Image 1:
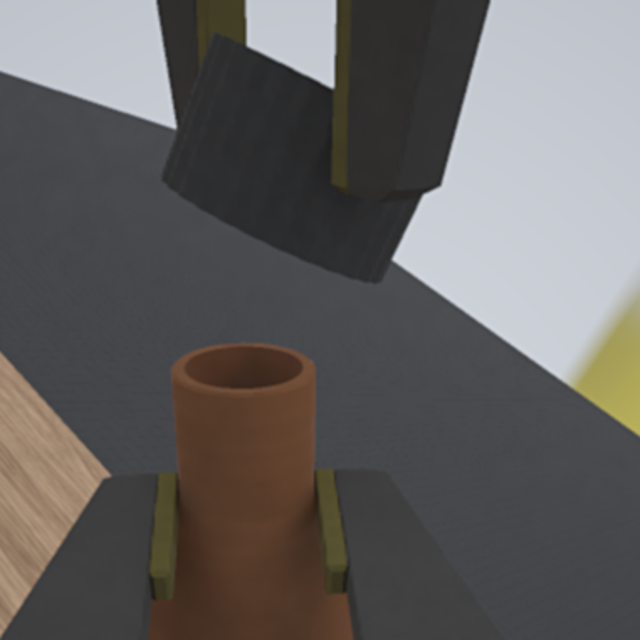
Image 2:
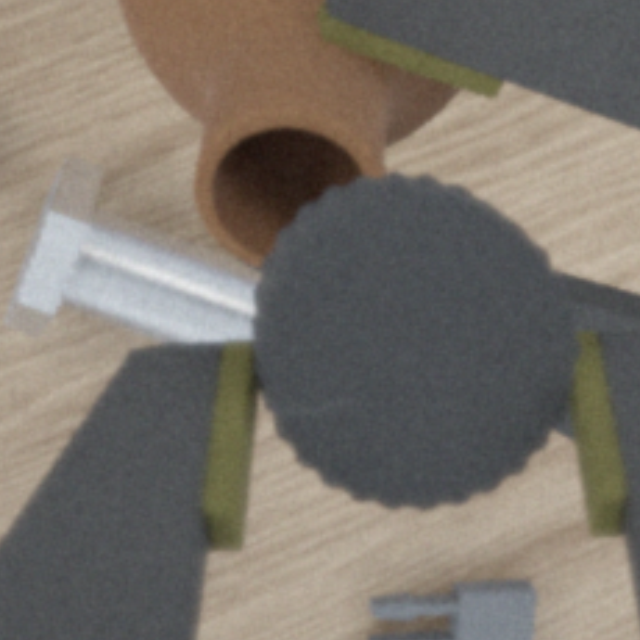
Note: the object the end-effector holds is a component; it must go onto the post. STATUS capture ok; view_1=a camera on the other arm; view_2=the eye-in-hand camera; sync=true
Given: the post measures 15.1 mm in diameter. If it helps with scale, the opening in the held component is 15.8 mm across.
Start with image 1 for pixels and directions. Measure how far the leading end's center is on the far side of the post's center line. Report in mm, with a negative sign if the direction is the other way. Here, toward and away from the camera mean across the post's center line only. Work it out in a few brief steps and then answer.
Image 1: leading end at x=274, y=229, post at x=243, y=366
Image 2: leading end at x=399, y=318, post at x=290, y=197
Let g be the gap along the axis, d the offset away from image 1's camera, and s the offset to the right in image 1
s ≈ 3.1 mm
In image 1 it looks 11.7 mm out along the axis: 0.94 g + 0.35 d - 0.01 s = 11.7
In image 2 it looks 8.4 mm across the axis (right is positive): -0.95 d + 0.31 s = 8.4
Solving: g = 15.4 mm, d = -7.8 mm
Final answer: -7.8
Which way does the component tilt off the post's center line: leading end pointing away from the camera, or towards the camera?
towards
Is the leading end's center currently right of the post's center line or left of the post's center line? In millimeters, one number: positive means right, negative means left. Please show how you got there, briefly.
Leading end at x=274, y=229, post at x=243, y=366
Gap along the axis ≈ 15.5 mm
Pushed straight on, it lands at x=275, y=395
Its miss has a component of 30.9 px right
Scale that way ≈ 10.01 px/mm
Offset = 30.9 / 10.01 = 3.1 mm
Final answer: +3.1
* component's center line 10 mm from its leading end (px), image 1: x=322, y=114
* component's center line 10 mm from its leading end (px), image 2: x=418, y=351
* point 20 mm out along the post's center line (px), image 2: x=277, y=351
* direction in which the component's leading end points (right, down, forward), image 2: [-0.21, -0.28, 0.94]
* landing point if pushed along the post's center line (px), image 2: x=396, y=203
